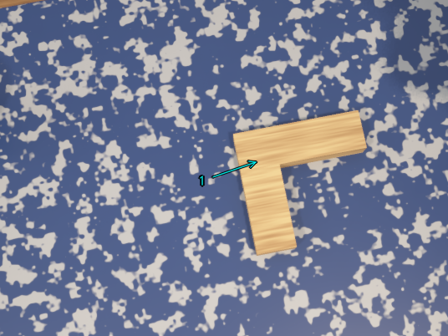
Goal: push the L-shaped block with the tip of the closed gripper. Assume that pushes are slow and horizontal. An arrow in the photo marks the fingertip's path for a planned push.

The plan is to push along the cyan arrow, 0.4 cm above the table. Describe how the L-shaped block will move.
It slides, and turns clockwise by about 15° (seen from above).
